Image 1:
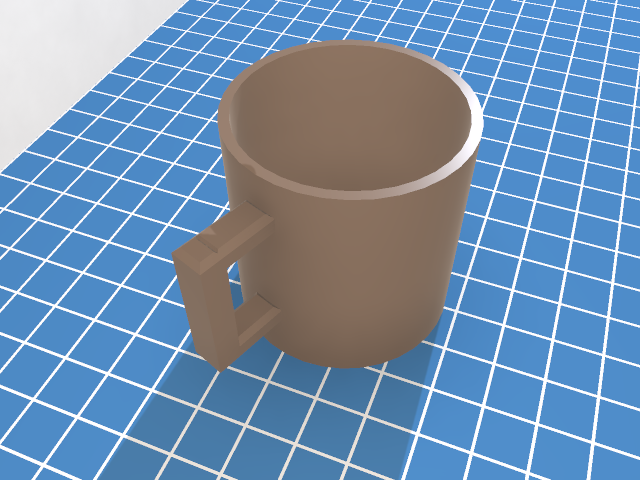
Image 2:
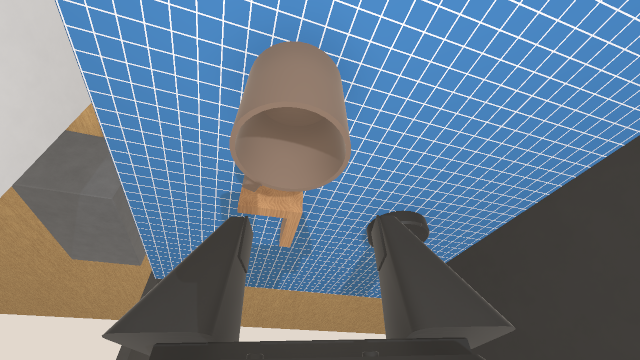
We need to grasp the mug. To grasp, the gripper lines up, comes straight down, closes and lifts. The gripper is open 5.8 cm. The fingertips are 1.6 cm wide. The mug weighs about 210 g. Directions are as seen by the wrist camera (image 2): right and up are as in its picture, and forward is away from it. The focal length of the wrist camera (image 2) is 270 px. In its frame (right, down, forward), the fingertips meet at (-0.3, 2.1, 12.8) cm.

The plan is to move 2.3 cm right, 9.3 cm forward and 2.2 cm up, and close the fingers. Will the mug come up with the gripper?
No.

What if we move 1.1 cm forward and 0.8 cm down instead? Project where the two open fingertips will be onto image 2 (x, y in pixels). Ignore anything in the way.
(256, 236) and (369, 235)

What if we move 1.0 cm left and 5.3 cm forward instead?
(256, 211) and (343, 211)

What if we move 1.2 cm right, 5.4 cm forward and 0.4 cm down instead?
(289, 216) and (375, 216)

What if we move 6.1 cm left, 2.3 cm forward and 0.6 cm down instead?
(150, 229) and (255, 228)
